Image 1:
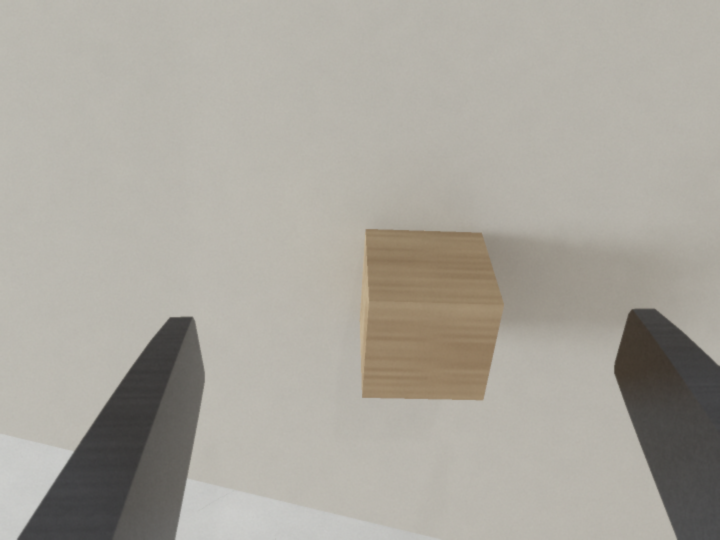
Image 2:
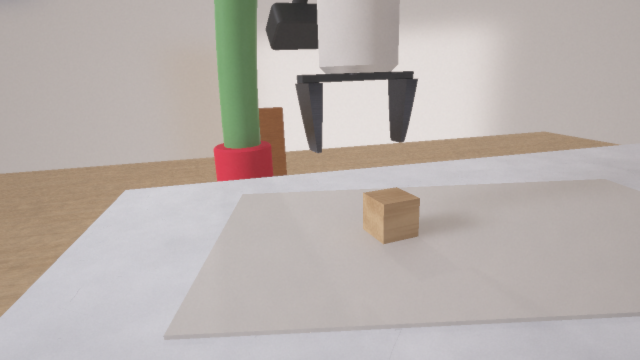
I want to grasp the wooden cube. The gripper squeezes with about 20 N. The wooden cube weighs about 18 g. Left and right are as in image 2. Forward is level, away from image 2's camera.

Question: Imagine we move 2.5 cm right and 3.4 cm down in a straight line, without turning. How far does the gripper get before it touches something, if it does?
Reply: All the way
